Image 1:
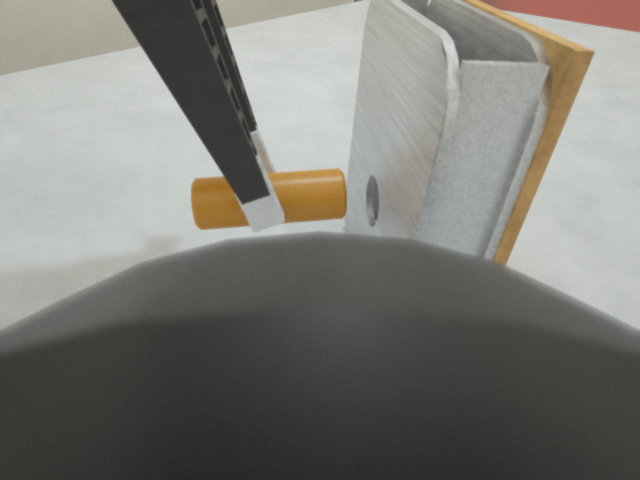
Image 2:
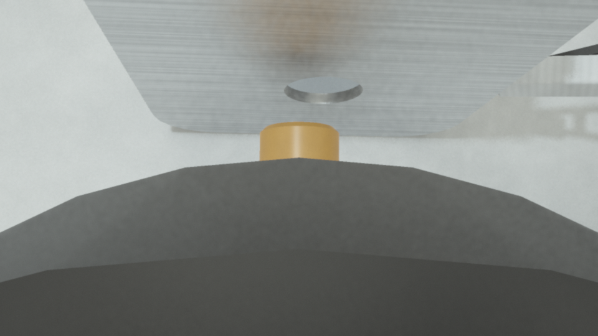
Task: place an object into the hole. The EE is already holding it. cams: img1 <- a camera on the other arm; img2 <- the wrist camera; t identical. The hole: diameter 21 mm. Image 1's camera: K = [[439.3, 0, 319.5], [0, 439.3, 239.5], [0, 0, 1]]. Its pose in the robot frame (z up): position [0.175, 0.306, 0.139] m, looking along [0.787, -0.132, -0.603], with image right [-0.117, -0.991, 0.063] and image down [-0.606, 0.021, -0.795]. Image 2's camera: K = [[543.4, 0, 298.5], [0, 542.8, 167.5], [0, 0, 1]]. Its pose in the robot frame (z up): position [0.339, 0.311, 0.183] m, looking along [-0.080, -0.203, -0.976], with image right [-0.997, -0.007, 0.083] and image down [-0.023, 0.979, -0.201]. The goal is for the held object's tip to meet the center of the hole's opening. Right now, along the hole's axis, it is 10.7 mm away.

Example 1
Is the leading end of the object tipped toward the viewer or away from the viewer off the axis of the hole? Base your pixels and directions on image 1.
Toward
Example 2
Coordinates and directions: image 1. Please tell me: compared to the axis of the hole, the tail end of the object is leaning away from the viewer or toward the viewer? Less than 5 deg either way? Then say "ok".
ok
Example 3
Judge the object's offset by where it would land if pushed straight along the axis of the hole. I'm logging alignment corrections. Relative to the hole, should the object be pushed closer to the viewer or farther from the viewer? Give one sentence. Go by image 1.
It should be pushed closer to the viewer.
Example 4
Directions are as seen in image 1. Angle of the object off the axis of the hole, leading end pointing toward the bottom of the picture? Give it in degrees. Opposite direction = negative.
-3.6
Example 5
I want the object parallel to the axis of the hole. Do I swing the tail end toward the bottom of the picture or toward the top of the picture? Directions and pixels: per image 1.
Up
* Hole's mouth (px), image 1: [372, 201]
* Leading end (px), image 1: [343, 193]
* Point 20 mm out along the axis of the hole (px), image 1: [322, 202]
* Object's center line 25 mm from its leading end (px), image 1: [282, 197]
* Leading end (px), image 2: [299, 129]
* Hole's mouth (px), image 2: [323, 91]
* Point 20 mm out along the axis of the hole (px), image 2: [323, 164]
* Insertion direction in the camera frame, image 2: [0.00, -0.98, 0.20]
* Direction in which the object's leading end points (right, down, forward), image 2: [0.00, -0.99, 0.13]
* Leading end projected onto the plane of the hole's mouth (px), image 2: [299, 90]
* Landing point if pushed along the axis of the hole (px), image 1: [368, 193]
